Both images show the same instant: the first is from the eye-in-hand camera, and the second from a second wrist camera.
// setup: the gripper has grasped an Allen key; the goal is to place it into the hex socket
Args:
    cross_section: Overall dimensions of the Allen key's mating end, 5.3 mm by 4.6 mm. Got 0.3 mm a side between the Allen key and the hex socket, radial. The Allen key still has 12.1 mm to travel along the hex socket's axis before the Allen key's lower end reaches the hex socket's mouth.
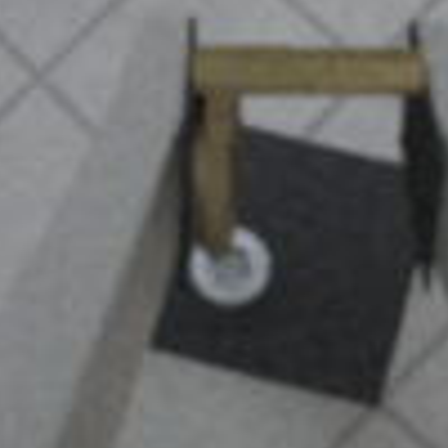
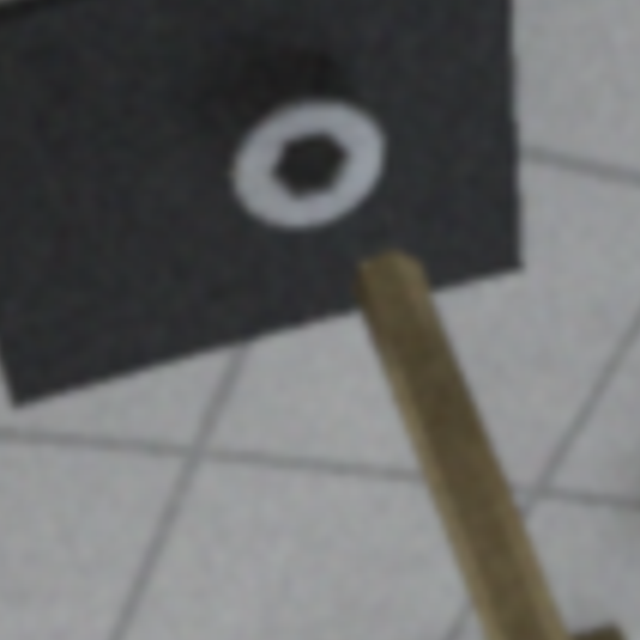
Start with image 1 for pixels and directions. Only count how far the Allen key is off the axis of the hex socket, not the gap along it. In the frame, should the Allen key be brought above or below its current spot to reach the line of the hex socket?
Below

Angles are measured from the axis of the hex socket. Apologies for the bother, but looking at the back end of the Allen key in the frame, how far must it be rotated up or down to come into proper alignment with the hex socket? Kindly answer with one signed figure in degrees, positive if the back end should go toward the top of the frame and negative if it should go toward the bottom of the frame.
-13°

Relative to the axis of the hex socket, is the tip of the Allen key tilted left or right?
left

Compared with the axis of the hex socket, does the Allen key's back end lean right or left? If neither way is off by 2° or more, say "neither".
right

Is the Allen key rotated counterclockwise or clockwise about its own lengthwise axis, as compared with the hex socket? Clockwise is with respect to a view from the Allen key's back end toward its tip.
counterclockwise

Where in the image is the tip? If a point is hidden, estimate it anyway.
[215, 243]

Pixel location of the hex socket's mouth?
[229, 265]

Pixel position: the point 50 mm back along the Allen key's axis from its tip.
[218, 106]

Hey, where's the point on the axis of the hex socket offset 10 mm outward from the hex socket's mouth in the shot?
[226, 261]

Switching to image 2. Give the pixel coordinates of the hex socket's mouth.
[310, 166]

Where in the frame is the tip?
[383, 272]

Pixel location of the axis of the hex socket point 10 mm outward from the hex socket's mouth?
[346, 242]

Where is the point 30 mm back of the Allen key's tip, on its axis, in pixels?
[521, 621]

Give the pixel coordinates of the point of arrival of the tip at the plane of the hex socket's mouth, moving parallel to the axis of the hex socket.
[338, 178]

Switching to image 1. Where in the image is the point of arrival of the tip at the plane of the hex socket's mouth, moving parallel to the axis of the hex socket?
[219, 250]

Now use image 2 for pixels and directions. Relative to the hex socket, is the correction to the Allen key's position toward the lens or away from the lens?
Toward the lens
